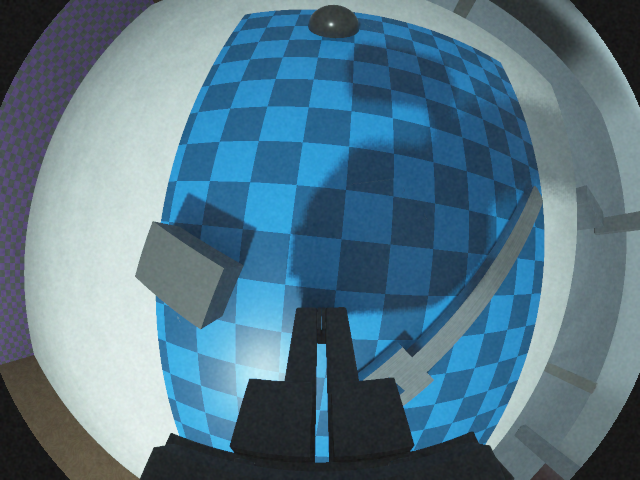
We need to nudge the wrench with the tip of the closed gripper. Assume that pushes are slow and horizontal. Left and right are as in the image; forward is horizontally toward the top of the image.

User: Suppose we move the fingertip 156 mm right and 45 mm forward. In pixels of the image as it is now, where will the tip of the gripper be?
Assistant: (518, 236)

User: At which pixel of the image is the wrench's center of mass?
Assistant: (474, 298)

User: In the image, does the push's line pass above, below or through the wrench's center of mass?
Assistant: Above it

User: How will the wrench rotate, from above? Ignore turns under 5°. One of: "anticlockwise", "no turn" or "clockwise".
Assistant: clockwise

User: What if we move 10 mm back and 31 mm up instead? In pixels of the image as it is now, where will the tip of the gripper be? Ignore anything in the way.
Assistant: (321, 355)

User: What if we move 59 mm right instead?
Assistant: (418, 310)

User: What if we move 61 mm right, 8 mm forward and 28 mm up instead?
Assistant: (446, 306)
